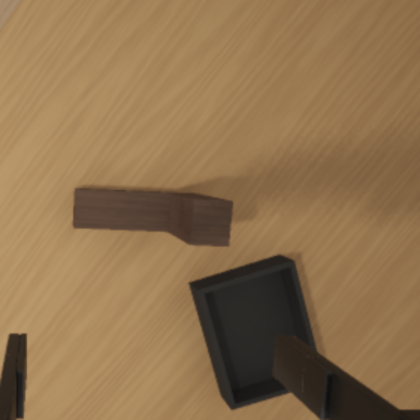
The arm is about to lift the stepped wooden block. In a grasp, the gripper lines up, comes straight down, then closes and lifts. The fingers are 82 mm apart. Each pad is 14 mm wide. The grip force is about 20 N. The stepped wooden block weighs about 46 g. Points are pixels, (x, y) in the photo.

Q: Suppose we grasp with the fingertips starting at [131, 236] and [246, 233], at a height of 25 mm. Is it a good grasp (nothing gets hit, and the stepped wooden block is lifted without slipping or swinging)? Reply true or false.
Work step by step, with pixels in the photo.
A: Way in: clear.
The fingers overlap it by 43 mm from their tips.
Width at the pads: 24 mm
Once gripped, the pads press on it head-on.
Weight: about 46 g
Center of mass: [164, 213], 22 mm horizontally from the middle of where it's gripped
The pads can hold that.
Answer: true
